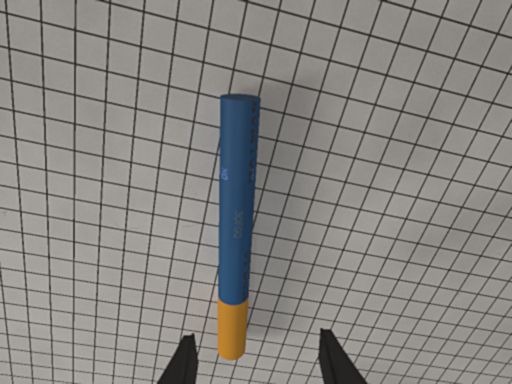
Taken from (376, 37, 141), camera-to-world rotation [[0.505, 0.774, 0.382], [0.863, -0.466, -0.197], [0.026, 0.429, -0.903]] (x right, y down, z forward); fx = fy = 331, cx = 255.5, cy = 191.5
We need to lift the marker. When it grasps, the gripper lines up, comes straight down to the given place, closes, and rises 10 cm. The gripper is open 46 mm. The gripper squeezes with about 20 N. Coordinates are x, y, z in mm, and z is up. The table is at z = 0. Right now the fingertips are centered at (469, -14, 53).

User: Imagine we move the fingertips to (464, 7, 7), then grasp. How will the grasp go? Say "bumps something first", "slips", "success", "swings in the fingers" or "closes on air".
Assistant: bumps something first

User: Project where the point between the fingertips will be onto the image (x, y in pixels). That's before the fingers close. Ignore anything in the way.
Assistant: (288, 243)
